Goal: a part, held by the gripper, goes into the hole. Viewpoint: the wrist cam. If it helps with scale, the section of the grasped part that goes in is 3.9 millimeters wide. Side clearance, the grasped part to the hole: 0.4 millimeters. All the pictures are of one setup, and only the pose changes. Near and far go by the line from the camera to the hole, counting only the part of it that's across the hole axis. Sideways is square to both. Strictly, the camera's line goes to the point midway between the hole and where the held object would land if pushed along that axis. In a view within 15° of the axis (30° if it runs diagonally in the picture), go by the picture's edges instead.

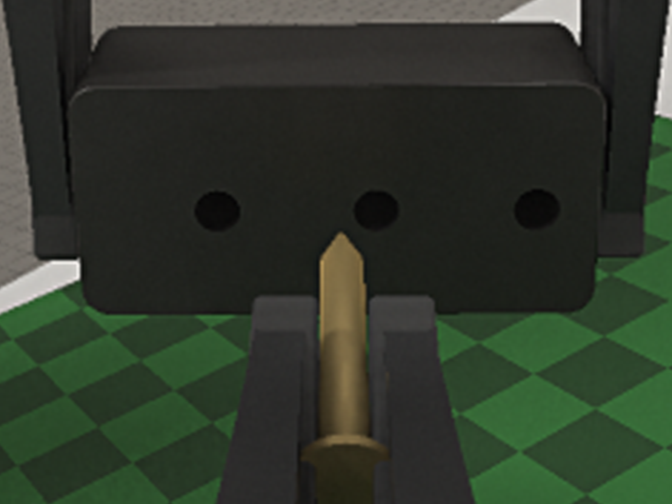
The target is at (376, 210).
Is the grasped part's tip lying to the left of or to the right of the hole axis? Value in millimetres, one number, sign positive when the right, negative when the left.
-3.5
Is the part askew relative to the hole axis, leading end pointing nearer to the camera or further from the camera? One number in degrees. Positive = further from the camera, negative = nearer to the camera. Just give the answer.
0
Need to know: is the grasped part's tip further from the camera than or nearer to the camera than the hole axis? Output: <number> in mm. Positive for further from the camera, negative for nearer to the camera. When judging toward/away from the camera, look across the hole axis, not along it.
-0.9

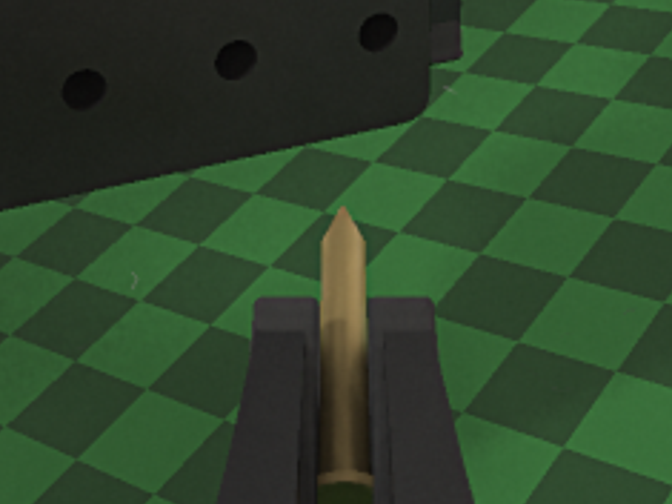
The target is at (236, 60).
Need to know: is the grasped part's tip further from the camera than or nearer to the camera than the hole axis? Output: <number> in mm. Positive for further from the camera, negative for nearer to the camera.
8.2

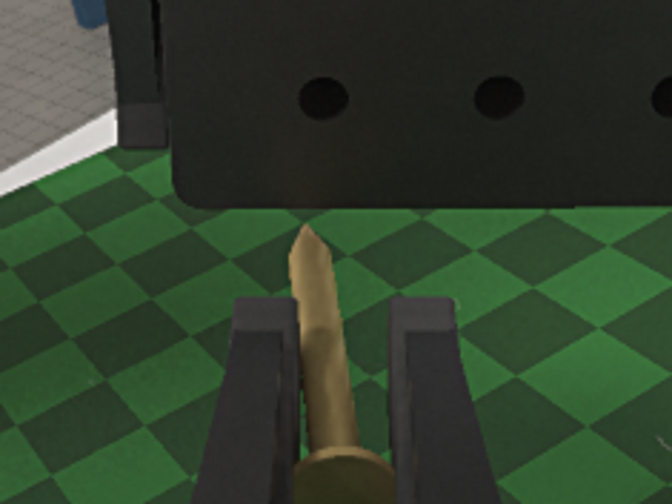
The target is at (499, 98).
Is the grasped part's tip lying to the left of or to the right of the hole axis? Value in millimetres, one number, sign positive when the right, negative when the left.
-18.7
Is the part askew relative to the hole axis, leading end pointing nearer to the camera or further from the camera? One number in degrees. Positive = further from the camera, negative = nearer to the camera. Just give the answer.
3
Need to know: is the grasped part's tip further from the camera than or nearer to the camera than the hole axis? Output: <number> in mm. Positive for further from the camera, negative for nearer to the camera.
12.2

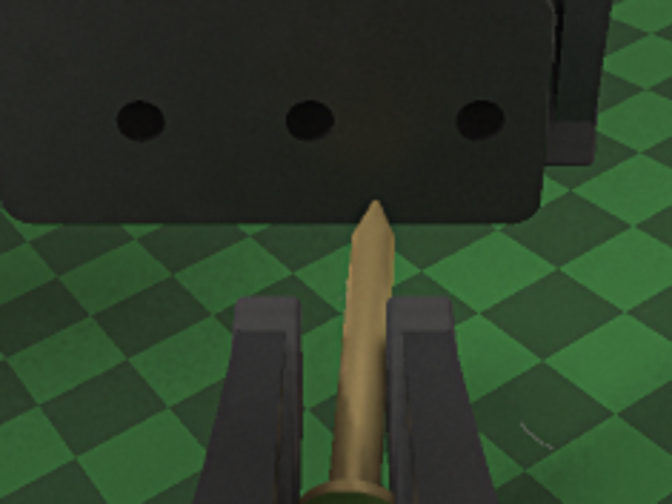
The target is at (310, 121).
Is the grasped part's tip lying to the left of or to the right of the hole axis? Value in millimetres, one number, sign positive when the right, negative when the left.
6.1
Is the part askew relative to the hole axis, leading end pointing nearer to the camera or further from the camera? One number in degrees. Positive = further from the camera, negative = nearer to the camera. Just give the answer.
-2
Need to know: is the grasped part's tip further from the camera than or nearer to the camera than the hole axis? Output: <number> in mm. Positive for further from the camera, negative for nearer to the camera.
7.1

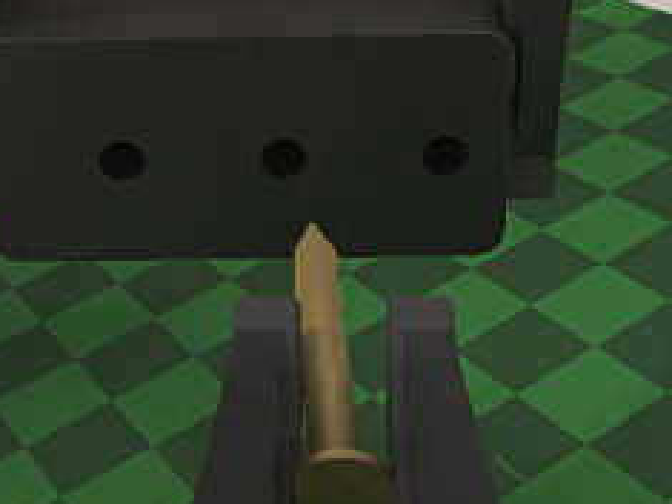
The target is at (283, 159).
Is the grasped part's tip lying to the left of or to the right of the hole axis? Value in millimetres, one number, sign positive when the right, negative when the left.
2.8
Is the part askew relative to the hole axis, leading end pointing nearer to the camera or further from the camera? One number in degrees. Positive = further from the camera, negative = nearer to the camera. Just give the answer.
4
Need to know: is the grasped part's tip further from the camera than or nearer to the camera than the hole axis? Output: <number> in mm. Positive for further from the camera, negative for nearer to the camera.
3.0

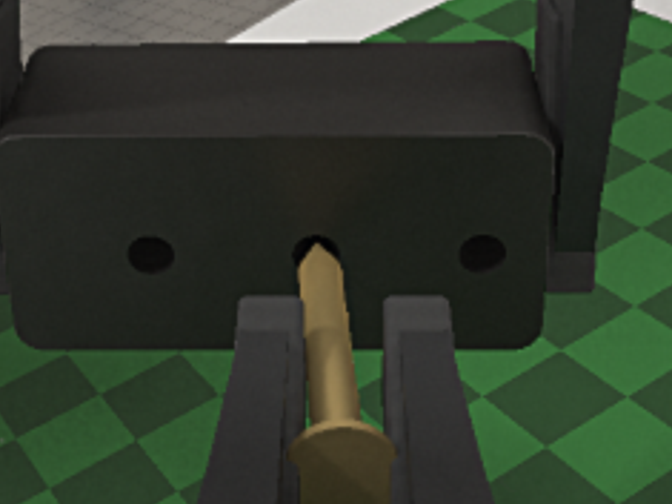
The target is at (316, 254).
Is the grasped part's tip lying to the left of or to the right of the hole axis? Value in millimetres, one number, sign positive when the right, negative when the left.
0.1
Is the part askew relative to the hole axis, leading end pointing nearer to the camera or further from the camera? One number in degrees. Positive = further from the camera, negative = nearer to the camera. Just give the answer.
12
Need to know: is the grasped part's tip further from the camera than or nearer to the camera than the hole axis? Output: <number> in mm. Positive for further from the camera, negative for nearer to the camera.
-1.1

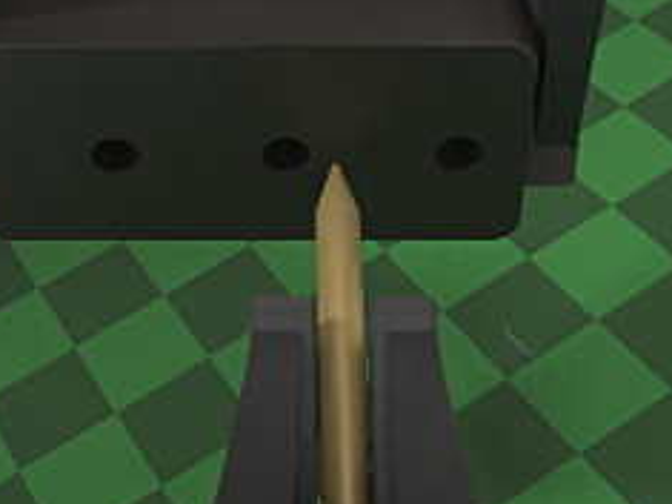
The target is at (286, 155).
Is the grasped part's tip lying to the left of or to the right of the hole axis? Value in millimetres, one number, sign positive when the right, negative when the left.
4.5
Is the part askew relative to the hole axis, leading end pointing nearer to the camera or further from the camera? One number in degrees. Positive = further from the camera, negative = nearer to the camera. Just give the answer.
-2
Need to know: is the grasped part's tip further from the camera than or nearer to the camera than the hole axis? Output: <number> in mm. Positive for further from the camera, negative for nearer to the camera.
0.5

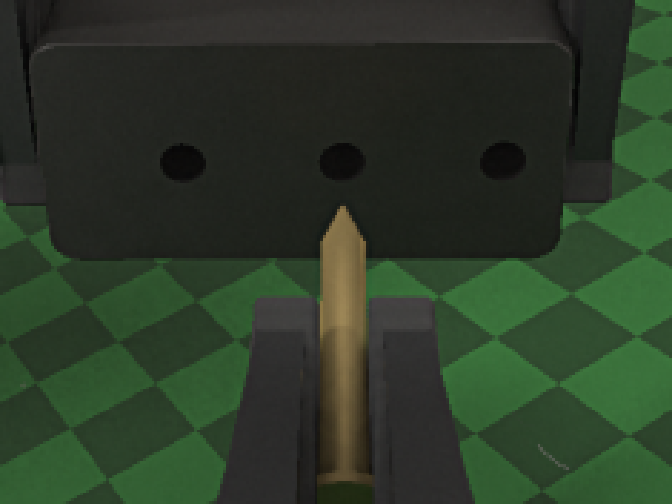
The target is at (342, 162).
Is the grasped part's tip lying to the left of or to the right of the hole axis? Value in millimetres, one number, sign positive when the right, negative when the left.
0.0
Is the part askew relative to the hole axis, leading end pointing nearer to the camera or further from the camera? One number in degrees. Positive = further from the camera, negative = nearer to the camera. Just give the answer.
0
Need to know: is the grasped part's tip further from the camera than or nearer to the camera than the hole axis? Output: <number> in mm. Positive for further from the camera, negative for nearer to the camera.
0.0
